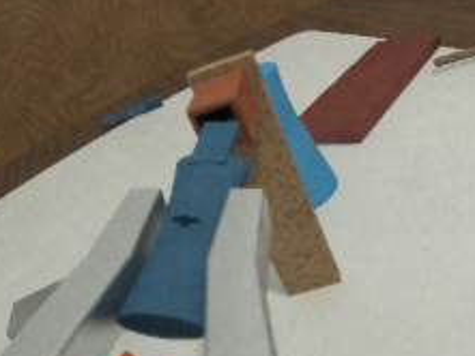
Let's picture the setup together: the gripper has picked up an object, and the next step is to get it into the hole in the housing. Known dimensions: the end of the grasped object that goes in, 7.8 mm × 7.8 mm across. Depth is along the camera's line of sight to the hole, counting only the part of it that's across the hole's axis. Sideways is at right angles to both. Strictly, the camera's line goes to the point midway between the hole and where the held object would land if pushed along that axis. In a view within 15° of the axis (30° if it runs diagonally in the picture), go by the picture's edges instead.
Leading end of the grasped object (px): (225, 135)
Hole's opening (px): (220, 127)
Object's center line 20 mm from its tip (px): (201, 200)
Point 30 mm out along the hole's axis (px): (197, 199)
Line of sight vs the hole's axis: 25.8°
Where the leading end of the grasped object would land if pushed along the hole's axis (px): (226, 132)

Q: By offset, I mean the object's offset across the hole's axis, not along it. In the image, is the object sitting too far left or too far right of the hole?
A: Right

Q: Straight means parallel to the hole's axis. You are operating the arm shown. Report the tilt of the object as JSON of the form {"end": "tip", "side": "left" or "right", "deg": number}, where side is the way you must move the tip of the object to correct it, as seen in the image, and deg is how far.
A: {"end": "tip", "side": "left", "deg": 2.8}

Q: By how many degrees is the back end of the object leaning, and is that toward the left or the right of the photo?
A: 2.8°, toward the left.

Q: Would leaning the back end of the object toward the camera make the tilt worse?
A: No

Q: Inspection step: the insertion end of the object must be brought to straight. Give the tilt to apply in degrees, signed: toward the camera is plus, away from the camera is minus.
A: -15.5°

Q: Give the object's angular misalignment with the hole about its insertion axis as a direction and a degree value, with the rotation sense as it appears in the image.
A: clockwise 14.5 deg
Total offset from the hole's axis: 1.8 mm
